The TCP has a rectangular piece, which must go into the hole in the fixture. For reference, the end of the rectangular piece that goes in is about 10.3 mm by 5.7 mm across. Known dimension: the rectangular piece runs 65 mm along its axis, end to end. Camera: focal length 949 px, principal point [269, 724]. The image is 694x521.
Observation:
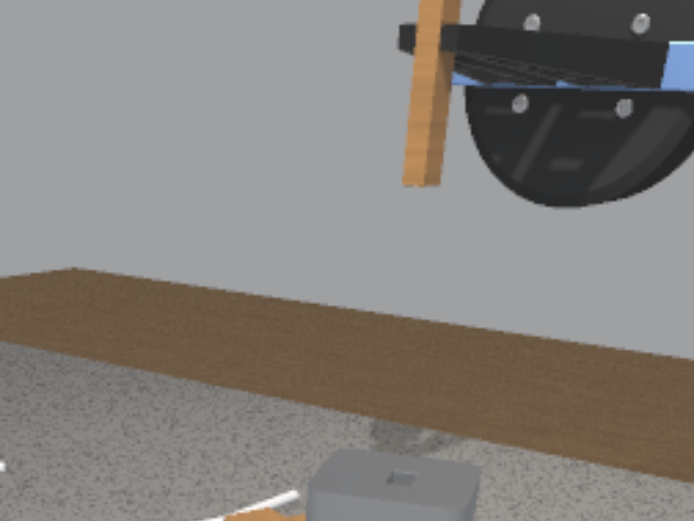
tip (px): [421, 185]
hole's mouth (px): [401, 477]
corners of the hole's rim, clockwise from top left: [393, 470], [416, 473], [409, 485], [385, 482]
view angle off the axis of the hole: 72.1°
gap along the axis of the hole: 73.2 mm
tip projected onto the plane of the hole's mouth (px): [390, 477]

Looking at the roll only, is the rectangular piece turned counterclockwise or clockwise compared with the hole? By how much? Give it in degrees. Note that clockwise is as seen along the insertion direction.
Hard to tell from this view: somewhere between 36.0° clockwise and 5.0° clockwise. I'd look again from closer, or from another side.

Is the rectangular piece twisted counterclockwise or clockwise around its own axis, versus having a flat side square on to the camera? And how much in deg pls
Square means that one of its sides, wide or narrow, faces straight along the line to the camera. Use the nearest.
Can't tell exactly from this view: probably between 37.0° clockwise and 6.0° clockwise. I'd look again from closer, or from another side.

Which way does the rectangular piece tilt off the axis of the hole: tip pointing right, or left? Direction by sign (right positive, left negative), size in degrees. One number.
0.0
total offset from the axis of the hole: 3.2 mm
